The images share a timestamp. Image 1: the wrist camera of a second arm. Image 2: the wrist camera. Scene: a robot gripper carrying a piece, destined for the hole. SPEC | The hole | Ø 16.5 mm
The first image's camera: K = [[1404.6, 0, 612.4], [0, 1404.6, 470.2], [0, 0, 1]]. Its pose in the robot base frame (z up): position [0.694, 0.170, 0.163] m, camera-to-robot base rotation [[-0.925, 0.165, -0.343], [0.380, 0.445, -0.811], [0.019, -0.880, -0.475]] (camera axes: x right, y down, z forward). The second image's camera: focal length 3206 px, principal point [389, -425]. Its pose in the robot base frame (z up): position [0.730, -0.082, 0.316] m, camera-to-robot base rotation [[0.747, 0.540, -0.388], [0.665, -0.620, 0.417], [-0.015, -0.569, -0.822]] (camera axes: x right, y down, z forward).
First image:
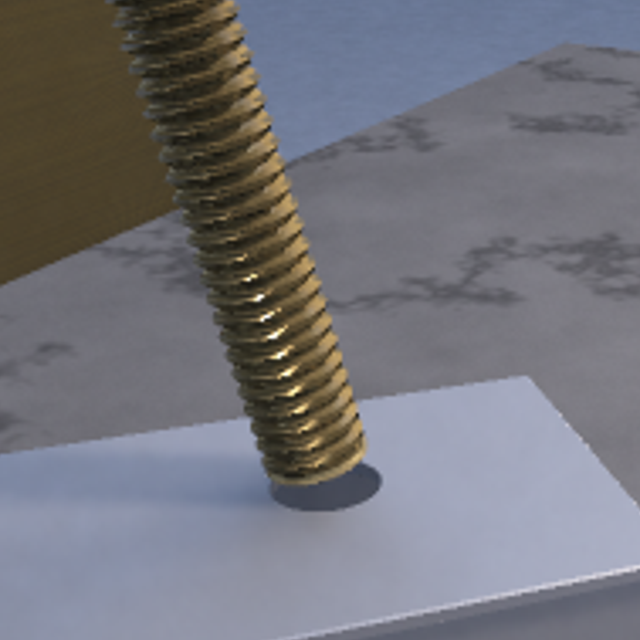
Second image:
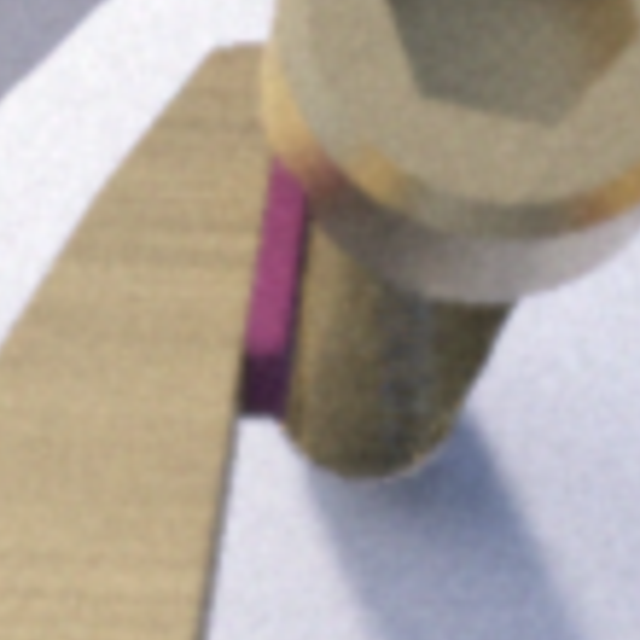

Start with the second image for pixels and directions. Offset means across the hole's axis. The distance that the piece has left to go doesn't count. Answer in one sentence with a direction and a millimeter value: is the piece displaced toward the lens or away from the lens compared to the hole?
It is displaced 1 mm toward the lens.
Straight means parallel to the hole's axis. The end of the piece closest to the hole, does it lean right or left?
It leans left.
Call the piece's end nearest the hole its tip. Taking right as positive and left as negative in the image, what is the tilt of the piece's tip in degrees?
-5°
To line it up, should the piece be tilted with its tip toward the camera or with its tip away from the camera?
Tilt it 10° with its tip toward the camera.
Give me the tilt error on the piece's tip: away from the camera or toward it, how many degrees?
Away from the camera, 10°
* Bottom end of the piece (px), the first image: [317, 460]
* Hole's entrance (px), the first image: [325, 484]
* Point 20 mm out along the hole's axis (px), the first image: [314, 361]
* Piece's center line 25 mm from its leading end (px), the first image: [269, 306]
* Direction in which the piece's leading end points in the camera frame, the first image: [0.17, 0.86, 0.48]
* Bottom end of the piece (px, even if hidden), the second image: [365, 384]
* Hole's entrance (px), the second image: [367, 386]
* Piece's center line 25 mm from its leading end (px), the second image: [390, 317]
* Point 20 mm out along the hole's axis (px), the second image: [361, 293]
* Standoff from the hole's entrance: 4 mm
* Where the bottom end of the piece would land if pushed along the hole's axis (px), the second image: [366, 400]
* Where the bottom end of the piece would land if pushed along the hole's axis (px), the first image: [319, 482]
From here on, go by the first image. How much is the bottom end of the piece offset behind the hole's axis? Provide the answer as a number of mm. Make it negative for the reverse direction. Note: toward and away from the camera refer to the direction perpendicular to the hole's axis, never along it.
1
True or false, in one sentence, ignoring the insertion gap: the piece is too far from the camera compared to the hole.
True, it is too far from the camera.
